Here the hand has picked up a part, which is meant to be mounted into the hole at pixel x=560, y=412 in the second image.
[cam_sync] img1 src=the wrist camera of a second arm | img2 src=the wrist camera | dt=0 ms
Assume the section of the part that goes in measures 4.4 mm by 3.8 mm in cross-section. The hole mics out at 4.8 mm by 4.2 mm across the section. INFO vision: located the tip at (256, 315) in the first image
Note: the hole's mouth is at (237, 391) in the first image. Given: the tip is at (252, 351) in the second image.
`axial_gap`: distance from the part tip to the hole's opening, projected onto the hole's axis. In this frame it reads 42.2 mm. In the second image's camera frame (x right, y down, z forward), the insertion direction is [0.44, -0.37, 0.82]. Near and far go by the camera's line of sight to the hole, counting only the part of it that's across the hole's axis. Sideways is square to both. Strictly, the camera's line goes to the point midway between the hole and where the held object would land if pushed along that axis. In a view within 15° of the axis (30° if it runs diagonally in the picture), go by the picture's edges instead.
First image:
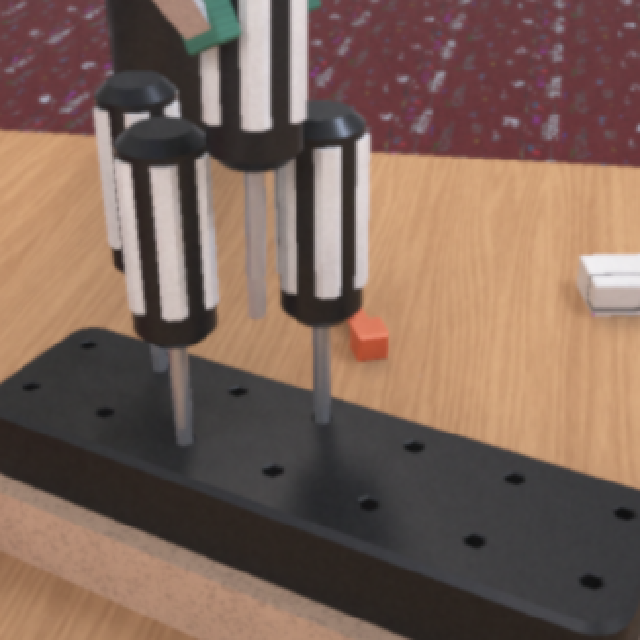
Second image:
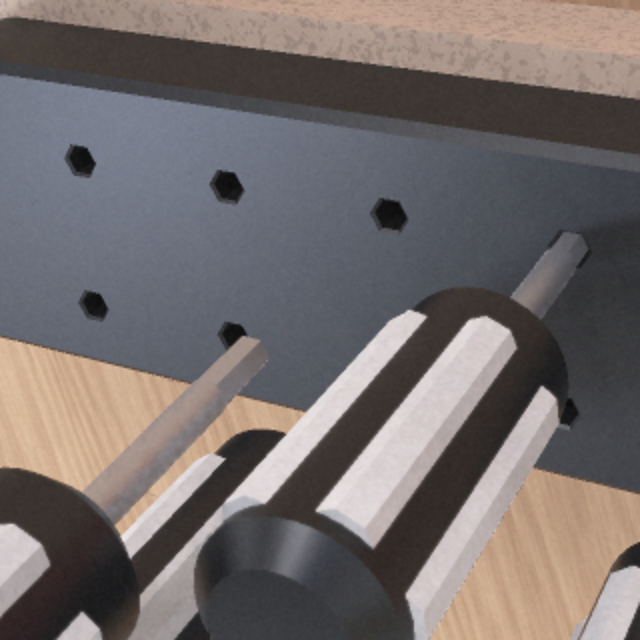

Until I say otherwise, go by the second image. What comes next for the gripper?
Roll the part 3° counterclockwise, as seen from its back end. Shift the part 33.4 mm right and 9.7 mm away from the camera. Then guide it straight in.
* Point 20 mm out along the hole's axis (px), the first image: (234, 325)
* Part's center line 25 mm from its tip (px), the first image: (255, 209)
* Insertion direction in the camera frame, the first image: [0.04, 0.87, 0.49]
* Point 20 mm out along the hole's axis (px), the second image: (512, 491)
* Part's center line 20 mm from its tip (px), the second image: (156, 449)
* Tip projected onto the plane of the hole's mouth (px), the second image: (402, 209)
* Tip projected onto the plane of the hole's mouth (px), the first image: (262, 470)
